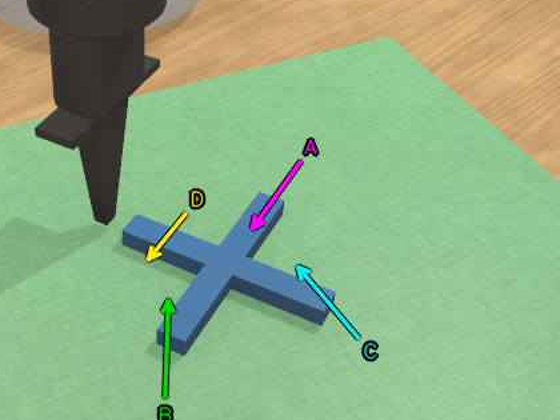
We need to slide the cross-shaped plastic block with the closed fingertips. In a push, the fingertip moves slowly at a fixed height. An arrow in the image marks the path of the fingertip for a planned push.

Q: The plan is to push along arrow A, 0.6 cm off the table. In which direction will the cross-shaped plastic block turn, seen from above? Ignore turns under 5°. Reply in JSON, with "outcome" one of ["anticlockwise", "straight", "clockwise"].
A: {"outcome": "straight"}
